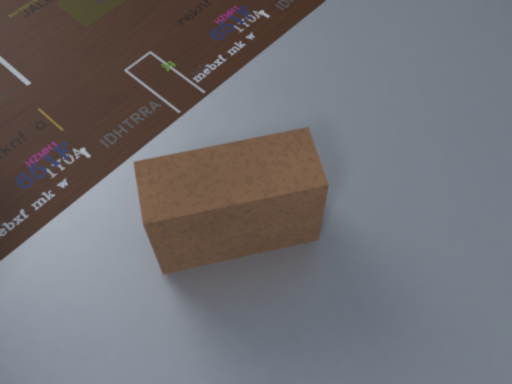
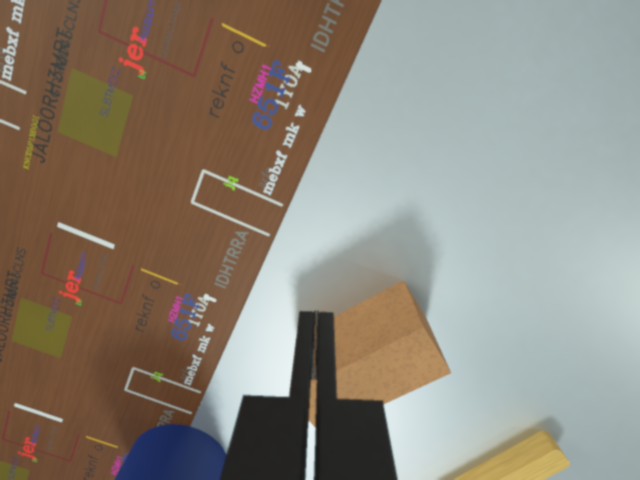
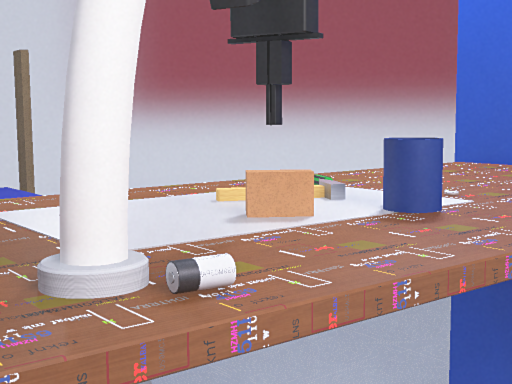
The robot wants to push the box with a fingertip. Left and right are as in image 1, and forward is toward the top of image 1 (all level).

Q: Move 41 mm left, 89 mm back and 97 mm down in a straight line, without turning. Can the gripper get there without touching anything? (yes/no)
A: no
